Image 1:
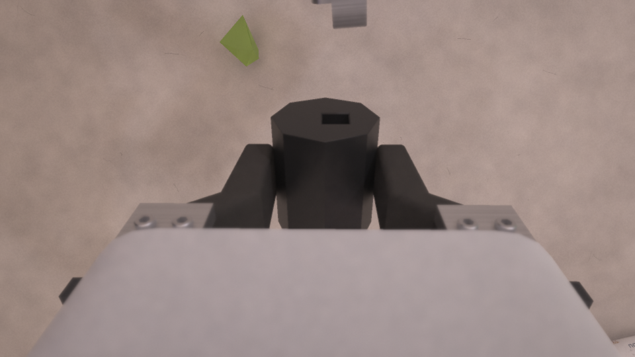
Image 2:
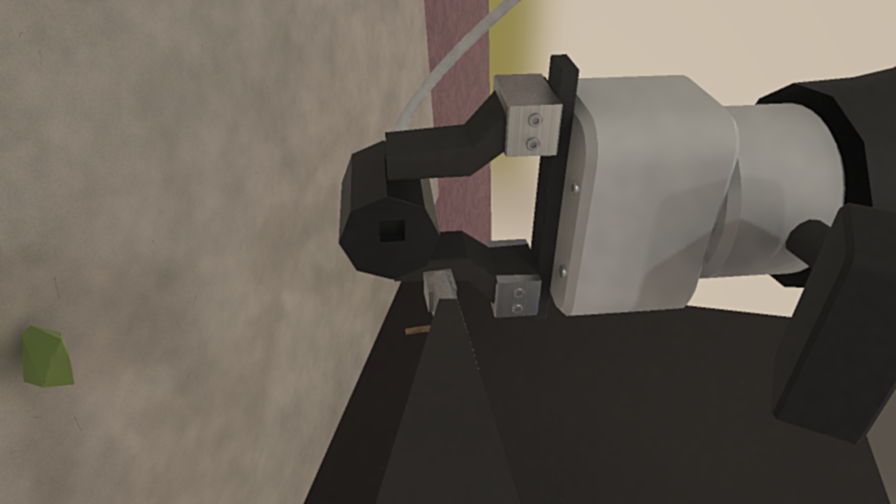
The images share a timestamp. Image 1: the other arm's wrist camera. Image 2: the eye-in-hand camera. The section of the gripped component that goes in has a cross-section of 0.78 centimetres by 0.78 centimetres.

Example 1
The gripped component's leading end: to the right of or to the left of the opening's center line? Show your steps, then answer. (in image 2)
Leading end at [436, 279], opening at [392, 232]
Gap along the axis ≈ 29.6 mm
Pushed straight in, it lands at [427, 223]
Its miss has a component of 36.4 px to the right
Scale that way ≈ 3.06 px/mm
Offset = 36.4 / 3.06 = 11.9 mm
Final answer: right
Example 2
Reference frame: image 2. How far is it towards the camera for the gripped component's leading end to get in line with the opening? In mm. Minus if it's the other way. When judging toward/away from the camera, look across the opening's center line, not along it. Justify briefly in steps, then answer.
Image 2: leading end at [436, 279], opening at [392, 232]
Image 1: leading end at [349, 23], opening at [335, 118]
Let g be the gap along the axis, d the offset away from image 2's camera, and s the offset to the right in image 2
s ≈ 11.9 mm
In image 2 it looks 14.6 mm out along the axis: 0.56 g + 0.83 d - 0.04 s = 14.6
In image 1 it looks 22.5 mm out along the axis: 0.92 g - 0.04 d - 0.4 s = 22.5
Solving: g = 29.6 mm, d = -1.8 mm
Final answer: -1.8
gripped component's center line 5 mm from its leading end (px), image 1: [348, 0]
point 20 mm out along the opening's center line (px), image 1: [336, 51]
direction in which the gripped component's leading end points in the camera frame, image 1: [0.08, 0.79, 0.60]
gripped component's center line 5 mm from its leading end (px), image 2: [440, 291]
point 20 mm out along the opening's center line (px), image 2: [394, 269]
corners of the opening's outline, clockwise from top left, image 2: [378, 222], [404, 220], [405, 241], [380, 243]
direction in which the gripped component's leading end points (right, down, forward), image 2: [-0.20, -0.64, 0.74]
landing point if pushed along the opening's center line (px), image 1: [345, 135]
